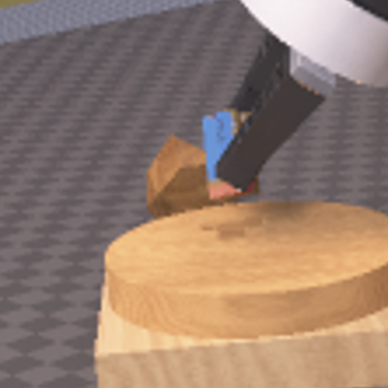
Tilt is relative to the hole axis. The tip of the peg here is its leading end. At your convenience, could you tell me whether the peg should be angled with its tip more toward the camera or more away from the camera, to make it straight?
Away
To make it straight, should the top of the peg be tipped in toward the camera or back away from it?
It should be tipped 19.4 degrees in toward the camera.
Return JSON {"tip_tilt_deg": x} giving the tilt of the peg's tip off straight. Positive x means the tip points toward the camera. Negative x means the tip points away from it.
{"tip_tilt_deg": 19.4}
